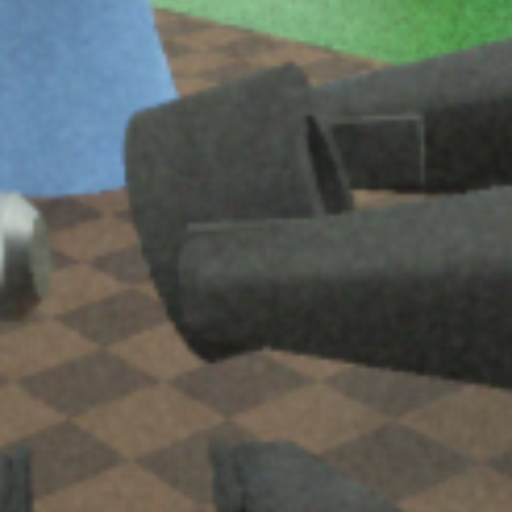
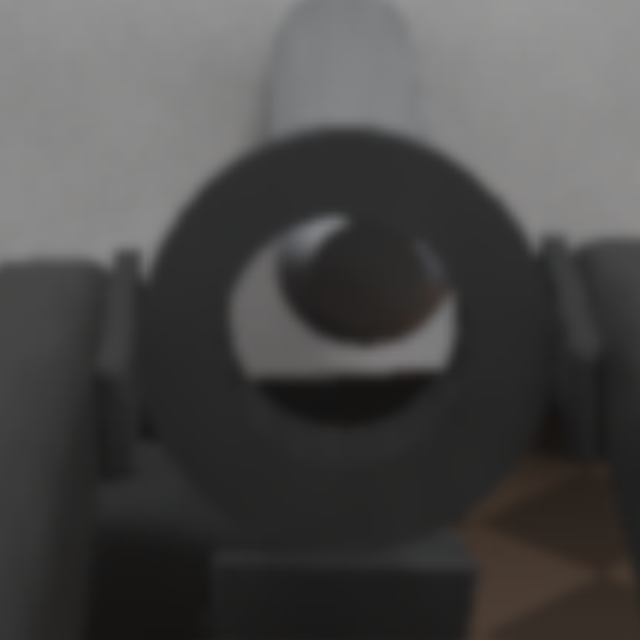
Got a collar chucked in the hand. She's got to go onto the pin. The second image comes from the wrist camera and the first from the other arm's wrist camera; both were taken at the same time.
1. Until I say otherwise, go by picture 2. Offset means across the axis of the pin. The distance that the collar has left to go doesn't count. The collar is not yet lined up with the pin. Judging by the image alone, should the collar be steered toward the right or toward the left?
Toward the right
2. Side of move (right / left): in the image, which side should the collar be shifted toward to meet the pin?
Right
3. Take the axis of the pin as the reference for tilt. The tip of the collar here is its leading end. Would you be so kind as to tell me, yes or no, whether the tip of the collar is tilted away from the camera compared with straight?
Yes
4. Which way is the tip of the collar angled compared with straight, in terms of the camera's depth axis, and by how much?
Away from the camera, 15°
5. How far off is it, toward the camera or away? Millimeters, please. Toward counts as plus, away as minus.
+1.9 mm
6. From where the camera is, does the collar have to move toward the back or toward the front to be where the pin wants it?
back
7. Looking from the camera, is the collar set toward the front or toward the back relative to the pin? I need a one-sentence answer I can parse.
It is set toward the front.
